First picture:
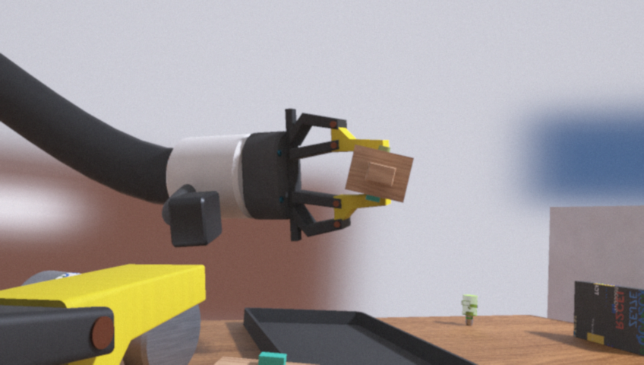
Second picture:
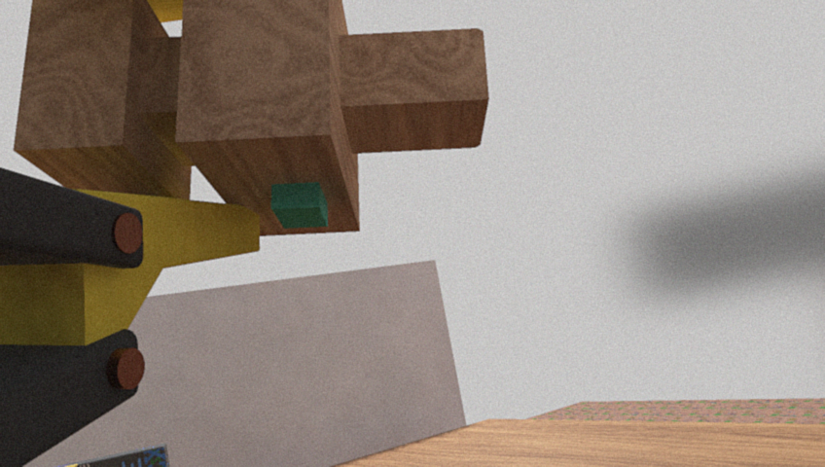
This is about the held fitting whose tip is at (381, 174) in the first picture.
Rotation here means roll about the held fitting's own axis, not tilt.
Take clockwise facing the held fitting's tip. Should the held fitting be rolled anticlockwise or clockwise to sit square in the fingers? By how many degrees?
15° anticlockwise
